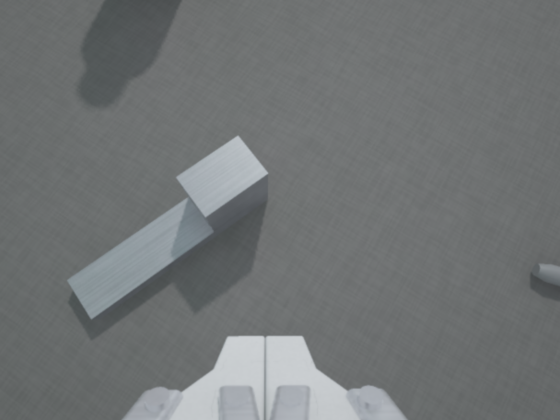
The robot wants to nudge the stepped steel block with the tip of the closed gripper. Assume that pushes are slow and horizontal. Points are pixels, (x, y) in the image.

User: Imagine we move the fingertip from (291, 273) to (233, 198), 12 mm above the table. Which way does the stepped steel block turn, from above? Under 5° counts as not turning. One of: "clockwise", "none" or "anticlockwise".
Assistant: anticlockwise
